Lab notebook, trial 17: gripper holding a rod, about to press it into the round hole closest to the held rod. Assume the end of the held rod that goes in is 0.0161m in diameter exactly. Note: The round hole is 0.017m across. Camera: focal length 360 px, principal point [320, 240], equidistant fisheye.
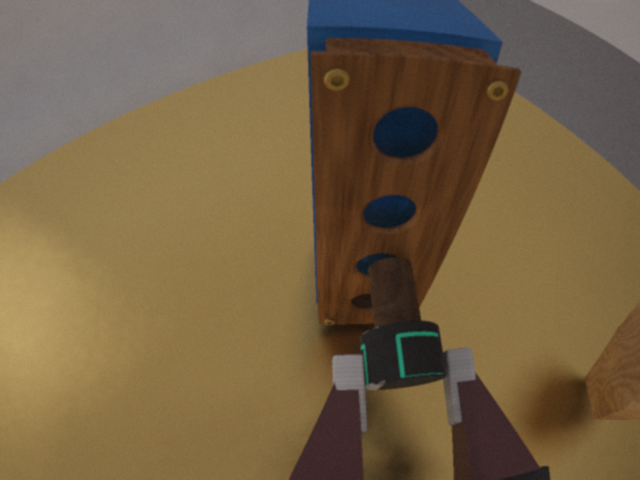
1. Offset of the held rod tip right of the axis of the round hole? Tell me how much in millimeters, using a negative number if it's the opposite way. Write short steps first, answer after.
Tip at [389, 267], round hole at [378, 267]
Gap along the axis ≈ 3.2 mm
Pushed straight in, it lands at [388, 260]
Its miss has a component of 11.5 px right
Scale that way ≈ 2.67 px/mm
Offset = 11.5 / 2.67 = 4.3 mm
Answer: 4.3
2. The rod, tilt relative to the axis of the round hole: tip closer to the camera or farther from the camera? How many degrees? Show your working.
Tip at [389, 267]
30 mm back along its center line: [401, 348]
If it were straight, that would be at [399, 346]
The difference has a component of 2.9 px farther from the camera
At about 0.94 px/mm, that's 2.9 / 0.94 = 3.1 mm
Its tail end leans asin(3.1 / 30) = 6° that way, so its tip points closer to the camera
Answer: Closer, 6°
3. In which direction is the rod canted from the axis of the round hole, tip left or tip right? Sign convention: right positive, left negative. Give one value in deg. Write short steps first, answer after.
Tip at [389, 267]
30 mm back along its center line: [401, 348]
If it were straight, that would be at [399, 346]
The difference has a component of 2.2 px right
At about 3.04 px/mm, that's 2.2 / 3.04 = 0.7 mm
Its tail end leans asin(0.7 / 30) = 1° that way, so its tip points left
Answer: -1
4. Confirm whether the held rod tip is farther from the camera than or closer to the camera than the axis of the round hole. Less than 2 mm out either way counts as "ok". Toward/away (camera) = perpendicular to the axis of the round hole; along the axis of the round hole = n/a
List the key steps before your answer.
Tip at [389, 267], round hole at [378, 267]
Gap along the axis ≈ 3.2 mm
Pushed straight in, it lands at [388, 260]
Its miss has a component of 5.8 px closer to the camera
Scale that way ≈ 1.4 px/mm
Offset = 5.8 / 1.4 = 4.1 mm
Answer: Closer
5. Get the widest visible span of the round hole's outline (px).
45 px
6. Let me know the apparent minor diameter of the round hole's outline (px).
23 px
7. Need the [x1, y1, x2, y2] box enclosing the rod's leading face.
[368, 257, 411, 277]
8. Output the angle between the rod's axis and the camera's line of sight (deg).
65°
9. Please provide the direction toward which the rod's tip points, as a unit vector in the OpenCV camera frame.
[-0.05, -0.86, 0.51]
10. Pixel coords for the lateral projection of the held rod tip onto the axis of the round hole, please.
[379, 274]
